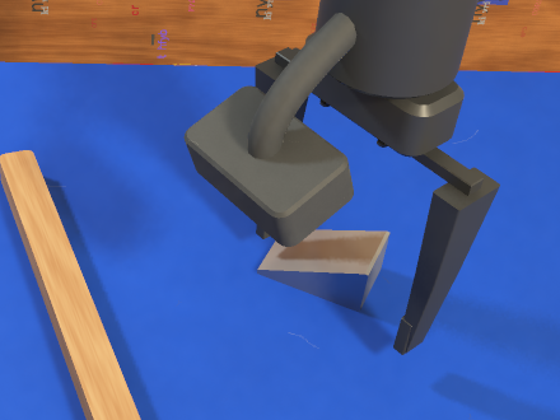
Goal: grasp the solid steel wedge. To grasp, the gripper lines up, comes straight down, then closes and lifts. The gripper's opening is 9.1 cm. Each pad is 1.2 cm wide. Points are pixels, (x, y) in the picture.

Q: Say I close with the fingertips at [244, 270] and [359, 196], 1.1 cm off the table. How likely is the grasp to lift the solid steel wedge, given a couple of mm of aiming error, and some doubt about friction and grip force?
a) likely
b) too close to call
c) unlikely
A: c
